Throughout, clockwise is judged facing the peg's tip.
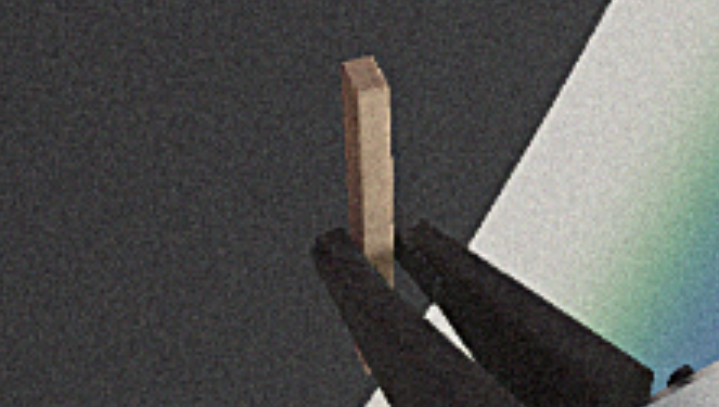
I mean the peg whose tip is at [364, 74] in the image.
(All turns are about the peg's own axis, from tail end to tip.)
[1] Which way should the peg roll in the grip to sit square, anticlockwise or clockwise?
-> Anticlockwise
